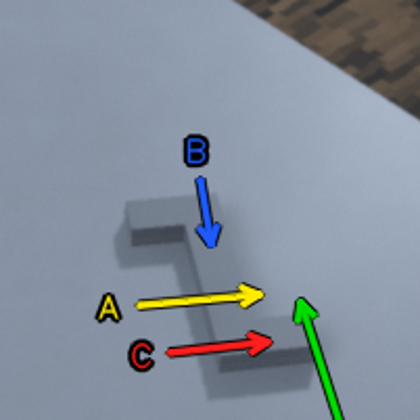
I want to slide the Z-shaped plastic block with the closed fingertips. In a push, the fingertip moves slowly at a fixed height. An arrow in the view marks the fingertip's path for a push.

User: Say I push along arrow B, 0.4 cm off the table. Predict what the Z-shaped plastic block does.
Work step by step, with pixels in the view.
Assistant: The push goes from (200, 179) to (211, 244).
In the view, it goes mostly down.
The center of mass is at (217, 279).
The push's line passes through the center of mass.
Pushing down, through the center of mass, slides it with almost no turn.
Answer: It slides along with almost no turn.
